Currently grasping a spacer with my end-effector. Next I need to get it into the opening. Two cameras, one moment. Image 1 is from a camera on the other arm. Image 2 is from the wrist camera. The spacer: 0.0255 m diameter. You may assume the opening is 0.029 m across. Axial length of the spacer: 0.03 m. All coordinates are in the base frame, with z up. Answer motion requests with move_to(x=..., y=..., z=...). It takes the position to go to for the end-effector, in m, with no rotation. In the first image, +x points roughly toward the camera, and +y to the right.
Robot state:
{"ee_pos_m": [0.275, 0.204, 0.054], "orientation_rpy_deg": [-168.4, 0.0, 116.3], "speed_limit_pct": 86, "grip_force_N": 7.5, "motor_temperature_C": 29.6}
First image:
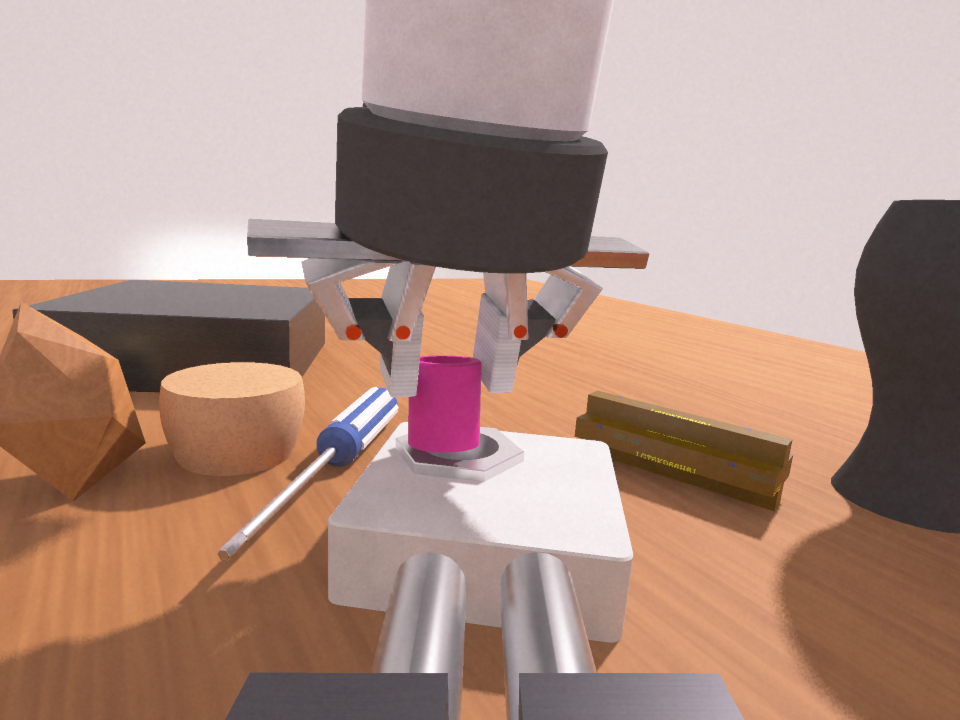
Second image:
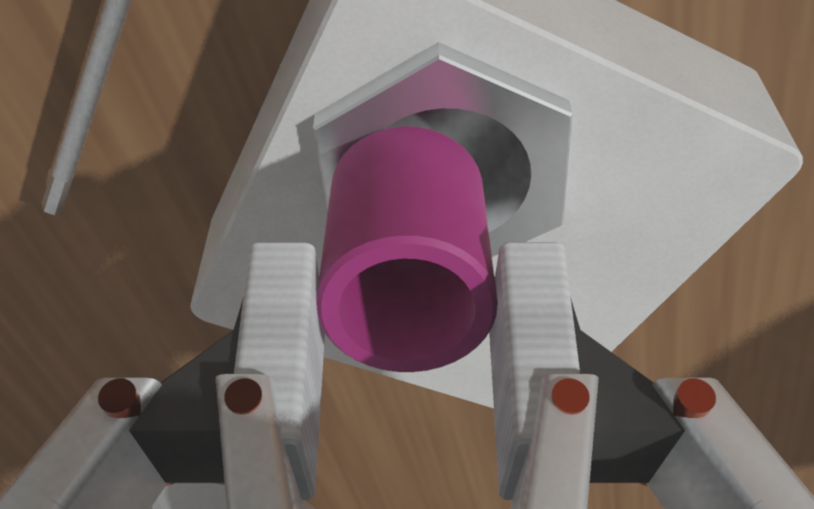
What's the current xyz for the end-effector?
[0.275, 0.204, 0.054]
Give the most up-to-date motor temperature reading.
29.6 C
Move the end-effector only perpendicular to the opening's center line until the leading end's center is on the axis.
move_to(x=0.271, y=0.209, z=0.054)
